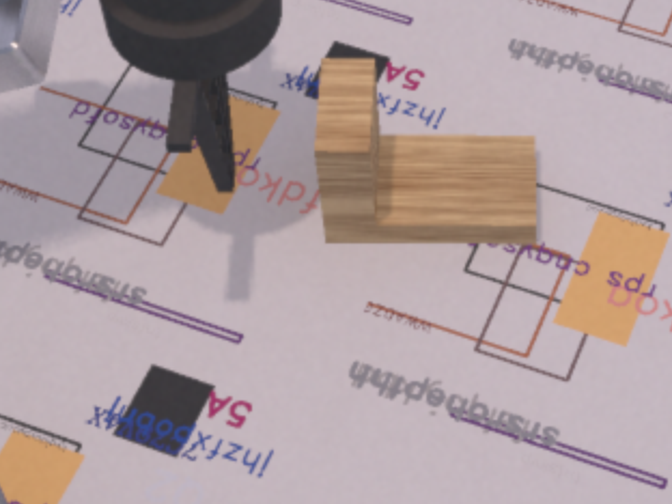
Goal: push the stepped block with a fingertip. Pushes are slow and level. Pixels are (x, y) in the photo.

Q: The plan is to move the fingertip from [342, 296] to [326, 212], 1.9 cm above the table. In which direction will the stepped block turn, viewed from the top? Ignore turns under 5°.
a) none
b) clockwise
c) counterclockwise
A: b
